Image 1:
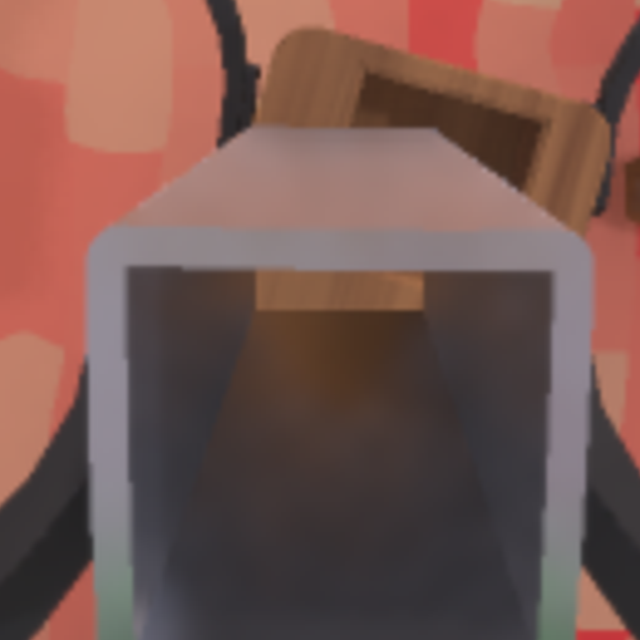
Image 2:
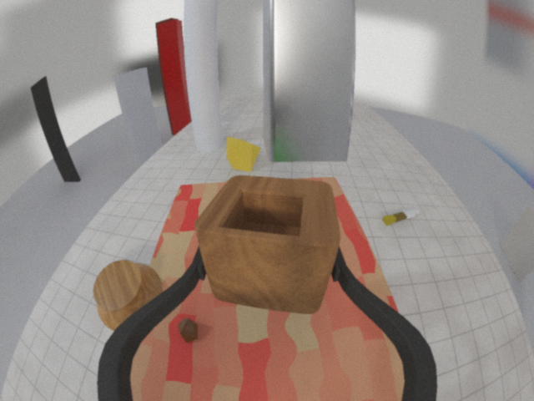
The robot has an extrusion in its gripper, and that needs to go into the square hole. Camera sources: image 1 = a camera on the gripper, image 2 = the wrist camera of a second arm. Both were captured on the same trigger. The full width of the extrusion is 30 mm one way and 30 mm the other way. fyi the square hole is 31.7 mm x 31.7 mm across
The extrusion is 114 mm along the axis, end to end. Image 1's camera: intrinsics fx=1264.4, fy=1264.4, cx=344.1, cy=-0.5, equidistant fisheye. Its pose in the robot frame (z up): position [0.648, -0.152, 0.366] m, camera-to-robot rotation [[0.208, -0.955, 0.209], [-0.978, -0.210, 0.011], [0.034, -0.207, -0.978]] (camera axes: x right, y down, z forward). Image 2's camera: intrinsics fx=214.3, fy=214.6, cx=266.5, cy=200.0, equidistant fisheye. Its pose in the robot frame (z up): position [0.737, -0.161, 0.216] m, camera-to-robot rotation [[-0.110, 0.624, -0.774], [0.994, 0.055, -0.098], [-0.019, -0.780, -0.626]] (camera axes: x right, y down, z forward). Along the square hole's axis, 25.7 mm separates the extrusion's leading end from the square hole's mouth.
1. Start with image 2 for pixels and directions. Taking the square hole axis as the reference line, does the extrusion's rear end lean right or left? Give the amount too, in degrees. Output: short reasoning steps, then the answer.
Tip at (301, 149)
50 mm back along its center line: (304, 30)
If it were straight, that would be at (304, 30)
The difference has a component of 0.3 px left
At about 2.62 px/mm, that's 0.3 / 2.62 = 0.1 mm
Its rear end leans asin(0.1 / 50) = 0° that way
Final answer: 0°
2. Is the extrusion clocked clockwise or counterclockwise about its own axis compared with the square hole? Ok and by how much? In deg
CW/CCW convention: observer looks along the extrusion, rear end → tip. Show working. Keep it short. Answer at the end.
Across its tip, its midline runs from (265, 150) to (334, 150)
Matched to the square hole, that would run from (266, 147) to (336, 152)
So it's rolled about 15° counterclockwise
Final answer: Counterclockwise, 15°
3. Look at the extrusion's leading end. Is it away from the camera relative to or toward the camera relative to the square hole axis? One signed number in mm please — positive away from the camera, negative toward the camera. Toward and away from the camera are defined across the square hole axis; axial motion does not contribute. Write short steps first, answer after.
Tip at (301, 149), square hole at (266, 208)
Gap along the axis ≈ 25.7 mm
Pushed straight in, it lands at (297, 203)
Its miss has a component of 7.0 px away from the camera
Scale that way ≈ 1.13 px/mm
Offset = 7.0 / 1.13 = 6.2 mm
Final answer: +6.2
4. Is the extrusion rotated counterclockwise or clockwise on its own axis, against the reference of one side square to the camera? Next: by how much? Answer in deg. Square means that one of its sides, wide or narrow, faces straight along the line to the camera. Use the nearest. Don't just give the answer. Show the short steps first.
Across its tip, its midline runs from (265, 150) to (334, 150)
Square to the camera, that would run from (266, 148) to (336, 152)
So it's rolled about 15° counterclockwise
Final answer: Counterclockwise, 15°
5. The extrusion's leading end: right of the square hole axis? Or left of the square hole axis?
Right
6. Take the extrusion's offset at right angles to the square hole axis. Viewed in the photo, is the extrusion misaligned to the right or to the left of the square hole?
Right
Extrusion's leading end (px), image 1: (340, 227)
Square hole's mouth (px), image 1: (429, 187)
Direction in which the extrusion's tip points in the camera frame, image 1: [0.00, 0.05, 1.00]
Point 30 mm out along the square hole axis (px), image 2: (266, 142)
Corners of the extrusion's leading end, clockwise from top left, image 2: (263, 141), (323, 141), (349, 161), (269, 162)
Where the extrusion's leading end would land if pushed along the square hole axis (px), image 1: (340, 208)
